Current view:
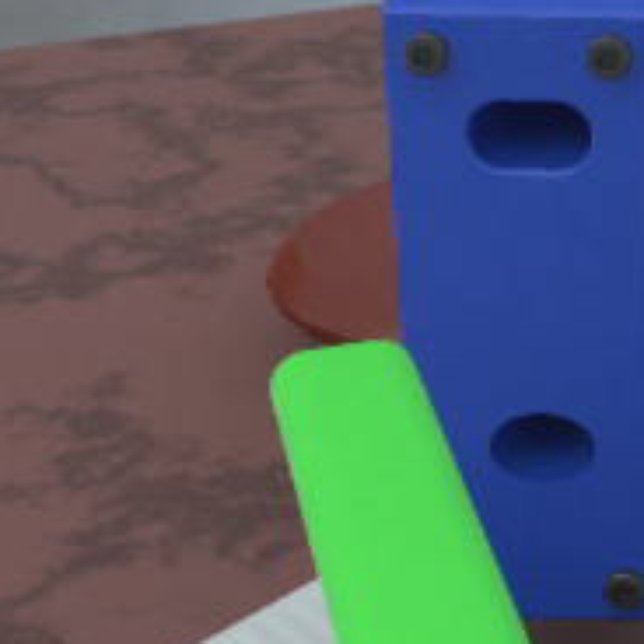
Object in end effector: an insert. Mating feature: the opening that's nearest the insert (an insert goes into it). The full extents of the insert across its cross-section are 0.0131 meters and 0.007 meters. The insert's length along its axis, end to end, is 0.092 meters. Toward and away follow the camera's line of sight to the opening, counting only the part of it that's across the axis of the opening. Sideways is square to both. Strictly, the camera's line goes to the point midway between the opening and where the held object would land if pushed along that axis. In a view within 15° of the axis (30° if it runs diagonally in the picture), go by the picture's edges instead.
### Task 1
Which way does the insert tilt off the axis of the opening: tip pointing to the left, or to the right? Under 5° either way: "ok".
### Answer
Left

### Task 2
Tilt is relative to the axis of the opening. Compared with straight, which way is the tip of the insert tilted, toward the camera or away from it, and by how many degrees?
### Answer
Away from the camera, 12°

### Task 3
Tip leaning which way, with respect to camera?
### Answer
Away from the camera.
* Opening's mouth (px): [529, 137]
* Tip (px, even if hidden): [341, 376]
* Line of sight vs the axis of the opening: 22°
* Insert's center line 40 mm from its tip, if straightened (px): [209, 605]
